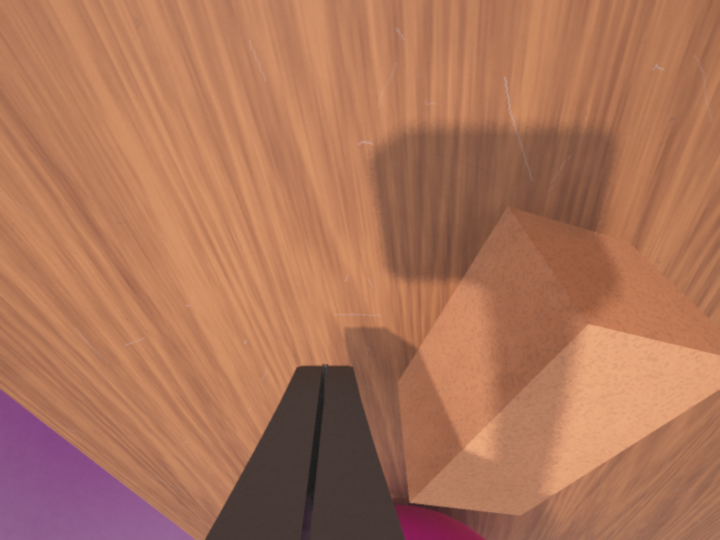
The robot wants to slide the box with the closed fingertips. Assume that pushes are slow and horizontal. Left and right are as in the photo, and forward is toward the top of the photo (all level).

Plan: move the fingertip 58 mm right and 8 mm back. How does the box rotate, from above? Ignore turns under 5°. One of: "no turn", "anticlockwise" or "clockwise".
clockwise
